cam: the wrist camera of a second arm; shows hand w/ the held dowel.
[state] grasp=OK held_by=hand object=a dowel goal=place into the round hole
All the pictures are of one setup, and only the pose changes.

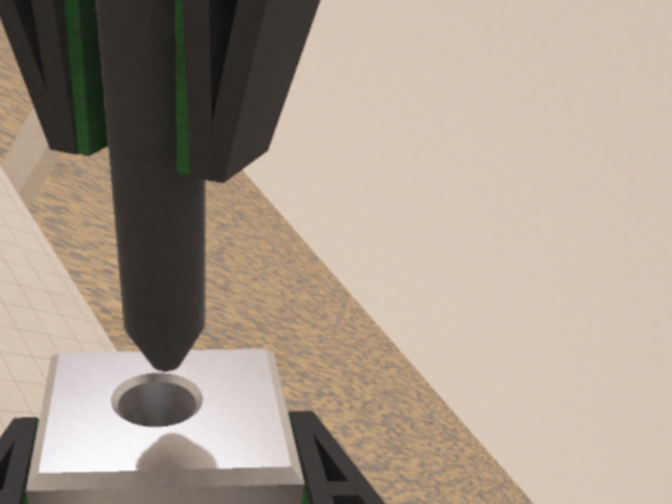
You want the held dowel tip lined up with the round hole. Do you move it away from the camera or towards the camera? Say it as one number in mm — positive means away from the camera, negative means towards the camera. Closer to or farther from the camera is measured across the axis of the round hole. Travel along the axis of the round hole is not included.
4.7
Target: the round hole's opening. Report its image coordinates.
(156, 398)

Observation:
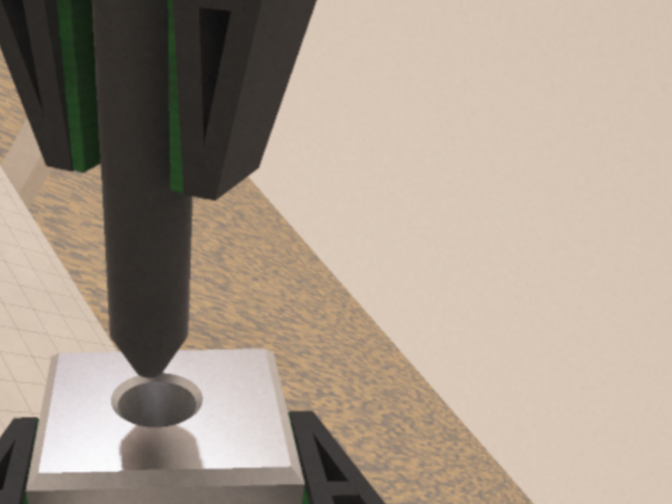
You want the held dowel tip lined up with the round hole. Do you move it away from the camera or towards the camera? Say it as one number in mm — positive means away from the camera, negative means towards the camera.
1.8
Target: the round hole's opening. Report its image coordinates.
(156, 398)

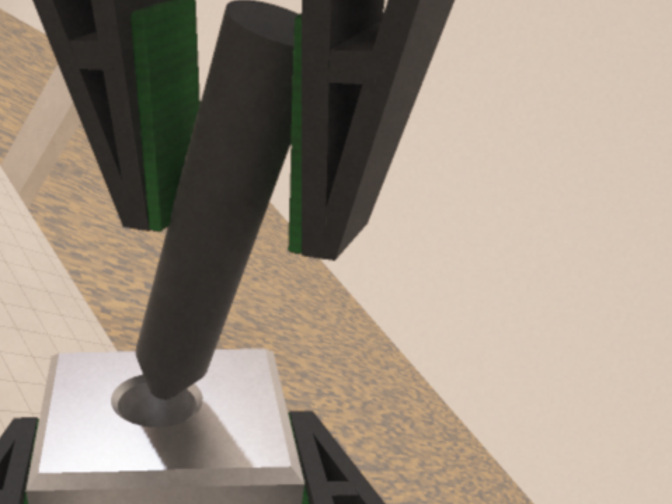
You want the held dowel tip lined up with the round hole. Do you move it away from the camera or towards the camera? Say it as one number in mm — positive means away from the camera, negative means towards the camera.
-1.7
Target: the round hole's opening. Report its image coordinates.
(156, 398)

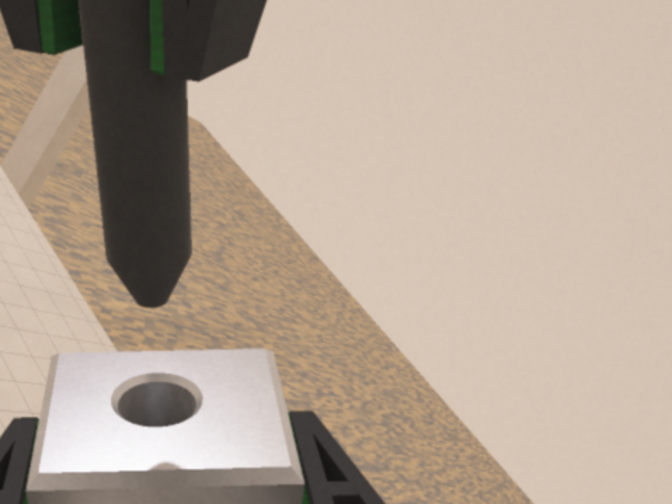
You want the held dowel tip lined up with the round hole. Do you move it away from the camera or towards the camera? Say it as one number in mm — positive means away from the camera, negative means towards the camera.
3.7
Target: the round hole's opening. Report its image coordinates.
(156, 398)

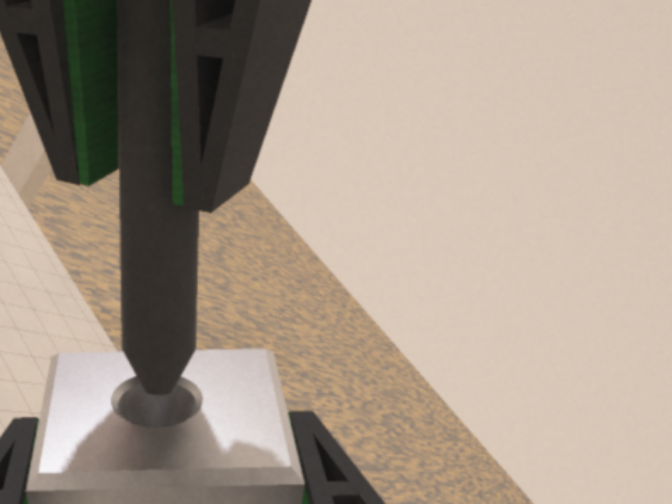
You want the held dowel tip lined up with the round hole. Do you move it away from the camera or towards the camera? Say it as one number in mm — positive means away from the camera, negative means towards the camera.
-0.2
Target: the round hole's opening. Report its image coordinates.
(156, 398)
